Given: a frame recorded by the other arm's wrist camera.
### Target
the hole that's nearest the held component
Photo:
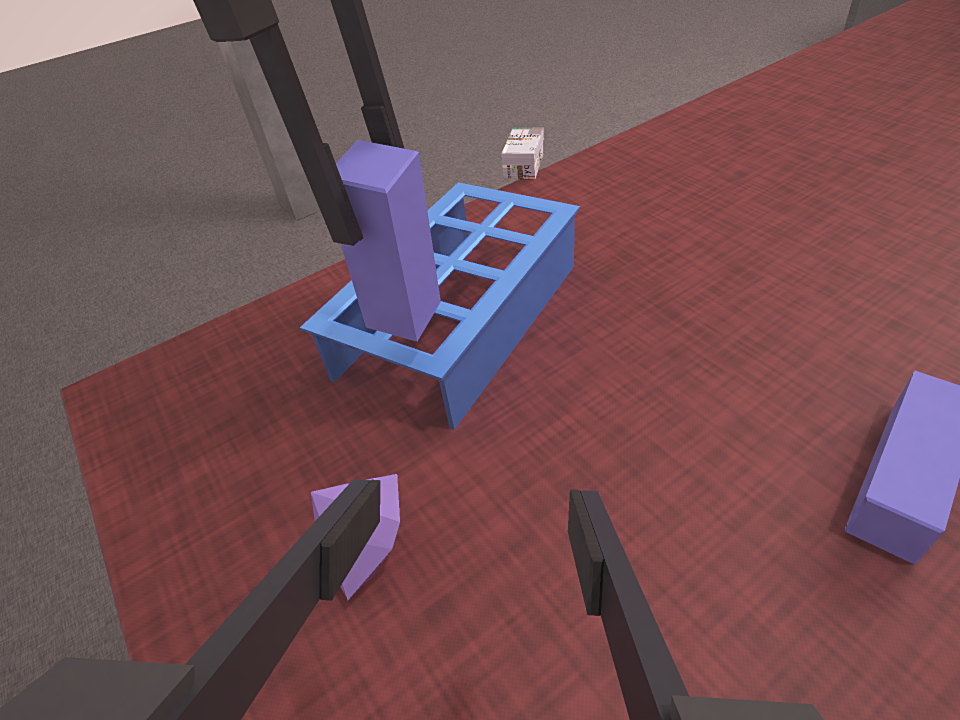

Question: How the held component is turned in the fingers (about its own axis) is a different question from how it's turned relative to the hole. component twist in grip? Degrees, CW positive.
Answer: -9°
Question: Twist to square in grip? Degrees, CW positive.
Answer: +9°
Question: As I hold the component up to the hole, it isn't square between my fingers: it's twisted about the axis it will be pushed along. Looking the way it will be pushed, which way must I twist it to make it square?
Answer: Clockwise
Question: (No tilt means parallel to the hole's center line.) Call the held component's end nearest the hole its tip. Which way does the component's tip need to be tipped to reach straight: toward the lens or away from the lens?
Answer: Toward the lens, by 7°.
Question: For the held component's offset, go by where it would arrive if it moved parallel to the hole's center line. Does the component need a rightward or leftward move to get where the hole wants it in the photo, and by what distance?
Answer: Rightward, 8 mm
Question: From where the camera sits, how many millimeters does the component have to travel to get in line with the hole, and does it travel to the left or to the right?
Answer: 8 mm, to the right
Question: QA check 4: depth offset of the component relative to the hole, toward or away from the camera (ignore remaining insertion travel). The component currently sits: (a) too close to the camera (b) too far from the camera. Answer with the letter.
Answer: a
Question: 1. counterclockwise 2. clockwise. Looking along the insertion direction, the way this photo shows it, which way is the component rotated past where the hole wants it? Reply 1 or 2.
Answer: 1
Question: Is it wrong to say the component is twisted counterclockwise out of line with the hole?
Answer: No
